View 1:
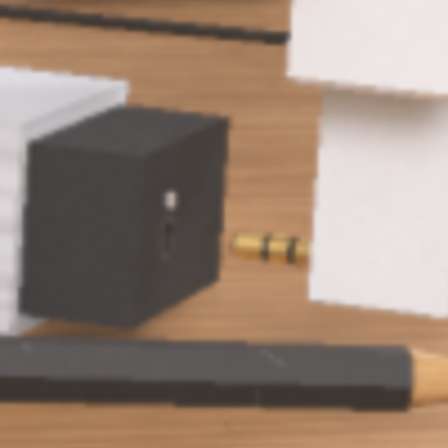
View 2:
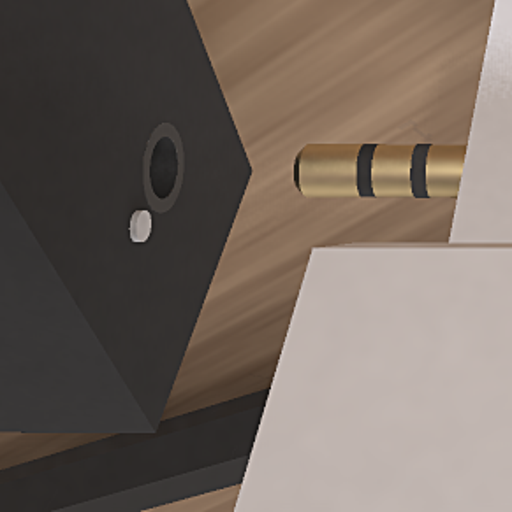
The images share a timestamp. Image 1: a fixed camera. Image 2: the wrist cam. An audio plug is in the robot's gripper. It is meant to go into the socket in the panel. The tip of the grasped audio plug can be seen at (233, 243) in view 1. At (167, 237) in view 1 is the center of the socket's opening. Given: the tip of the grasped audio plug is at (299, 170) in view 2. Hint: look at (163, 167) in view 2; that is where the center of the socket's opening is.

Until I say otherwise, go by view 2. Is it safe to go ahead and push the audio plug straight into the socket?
Yes. It's lined up and straight, so push it straight in.
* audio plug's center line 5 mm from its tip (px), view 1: (270, 248)
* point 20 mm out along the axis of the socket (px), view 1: (314, 255)
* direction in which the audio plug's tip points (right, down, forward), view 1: [-0.96, -0.14, 0.25]
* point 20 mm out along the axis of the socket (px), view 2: (466, 168)
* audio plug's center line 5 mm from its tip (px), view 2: (375, 170)
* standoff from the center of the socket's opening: 9.1 mm
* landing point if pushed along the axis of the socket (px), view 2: (162, 170)
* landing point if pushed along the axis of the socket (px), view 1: (167, 235)
